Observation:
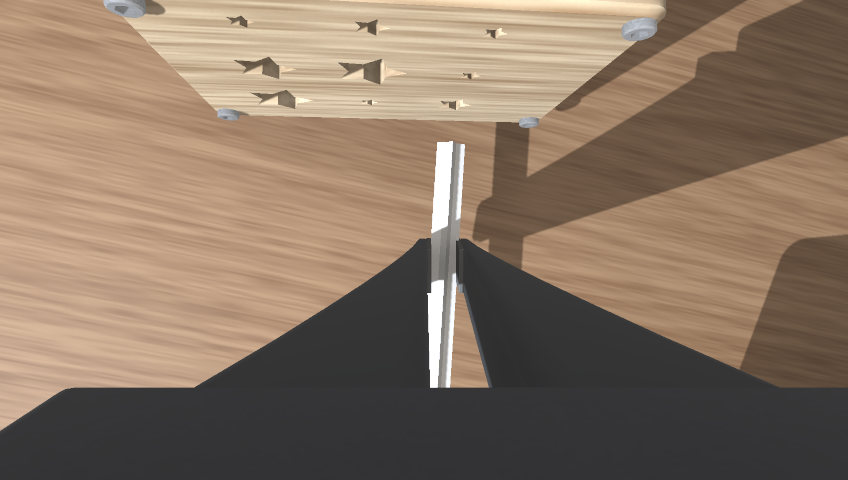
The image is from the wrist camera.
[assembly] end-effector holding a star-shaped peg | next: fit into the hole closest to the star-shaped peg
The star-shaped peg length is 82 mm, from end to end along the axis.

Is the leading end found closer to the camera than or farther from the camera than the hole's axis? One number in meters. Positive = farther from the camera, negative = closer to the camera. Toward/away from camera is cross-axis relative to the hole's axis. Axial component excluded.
0.007
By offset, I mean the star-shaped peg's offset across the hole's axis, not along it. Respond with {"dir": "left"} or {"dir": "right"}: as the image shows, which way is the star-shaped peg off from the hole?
{"dir": "left"}
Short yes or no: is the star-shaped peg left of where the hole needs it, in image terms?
Yes
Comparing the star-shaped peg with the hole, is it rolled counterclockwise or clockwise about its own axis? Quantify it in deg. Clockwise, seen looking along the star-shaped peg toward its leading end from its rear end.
counterclockwise, 18.1 degrees
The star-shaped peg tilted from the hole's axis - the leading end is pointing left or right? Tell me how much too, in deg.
right, 4.0 degrees
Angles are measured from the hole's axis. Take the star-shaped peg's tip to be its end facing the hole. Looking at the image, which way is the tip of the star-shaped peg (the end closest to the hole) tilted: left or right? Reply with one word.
right
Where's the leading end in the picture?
(450, 144)
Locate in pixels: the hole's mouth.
(453, 104)
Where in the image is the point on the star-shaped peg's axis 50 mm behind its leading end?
(440, 296)
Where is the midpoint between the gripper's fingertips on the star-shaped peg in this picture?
(442, 257)
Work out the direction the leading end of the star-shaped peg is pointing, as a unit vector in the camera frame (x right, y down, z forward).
[0.06, -1.00, 0.04]
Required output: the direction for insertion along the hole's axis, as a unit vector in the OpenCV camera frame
[-0.01, -1.00, 0.04]
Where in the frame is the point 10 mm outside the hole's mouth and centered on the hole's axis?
(453, 136)
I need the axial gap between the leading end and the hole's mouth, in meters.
0.011 m
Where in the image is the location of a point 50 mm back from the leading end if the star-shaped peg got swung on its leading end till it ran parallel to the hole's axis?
(451, 296)
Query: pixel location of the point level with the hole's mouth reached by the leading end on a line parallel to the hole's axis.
(450, 111)
